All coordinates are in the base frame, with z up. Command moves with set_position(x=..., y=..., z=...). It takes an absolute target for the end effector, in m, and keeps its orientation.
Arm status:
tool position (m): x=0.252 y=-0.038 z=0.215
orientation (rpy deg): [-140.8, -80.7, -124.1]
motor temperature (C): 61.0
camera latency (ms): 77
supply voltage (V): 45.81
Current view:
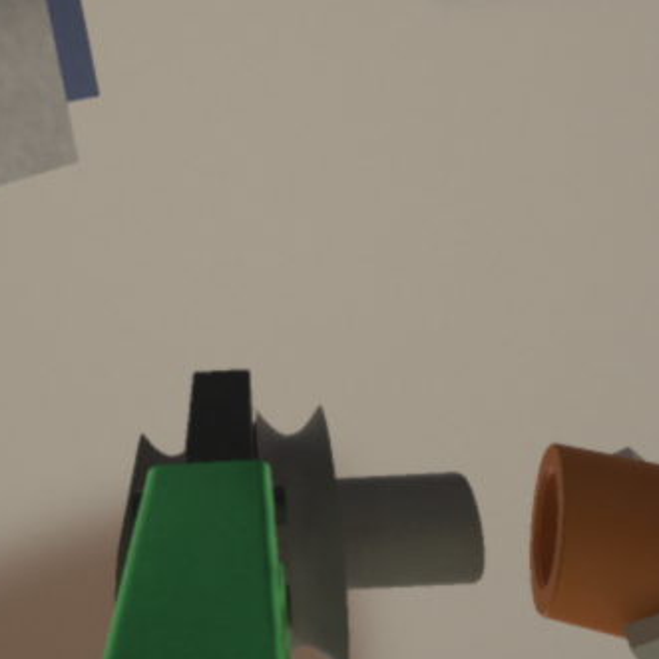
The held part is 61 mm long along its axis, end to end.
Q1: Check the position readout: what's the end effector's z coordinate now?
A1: 0.215
